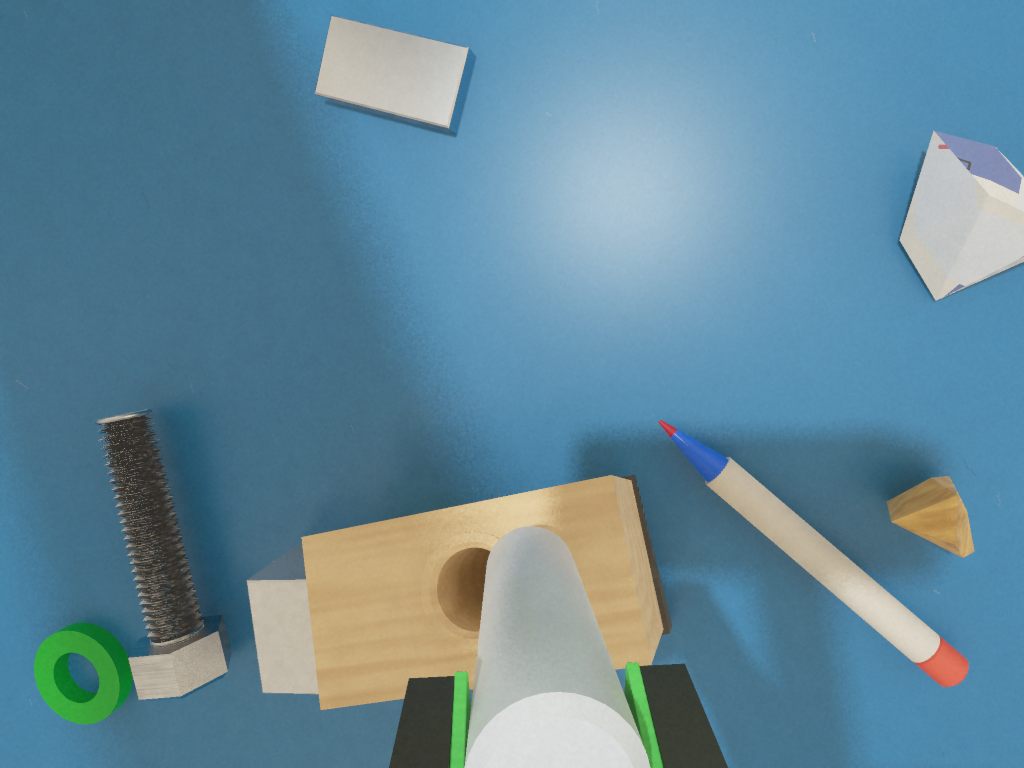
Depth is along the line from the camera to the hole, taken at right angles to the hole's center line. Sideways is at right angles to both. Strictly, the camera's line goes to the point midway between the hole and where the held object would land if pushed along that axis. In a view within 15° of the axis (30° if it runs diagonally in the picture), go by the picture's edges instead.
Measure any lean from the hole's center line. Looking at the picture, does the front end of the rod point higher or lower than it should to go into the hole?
higher
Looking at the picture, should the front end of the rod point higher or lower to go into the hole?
lower
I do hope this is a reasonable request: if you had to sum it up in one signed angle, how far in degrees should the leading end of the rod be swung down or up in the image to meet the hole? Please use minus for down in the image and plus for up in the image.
-15°
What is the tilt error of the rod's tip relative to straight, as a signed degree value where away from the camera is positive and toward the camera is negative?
+12°
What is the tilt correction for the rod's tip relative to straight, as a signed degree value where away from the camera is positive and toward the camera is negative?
-12°
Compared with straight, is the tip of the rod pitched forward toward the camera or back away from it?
The tip is pitched back away from the camera.
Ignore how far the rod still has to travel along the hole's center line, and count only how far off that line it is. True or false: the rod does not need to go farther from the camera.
False
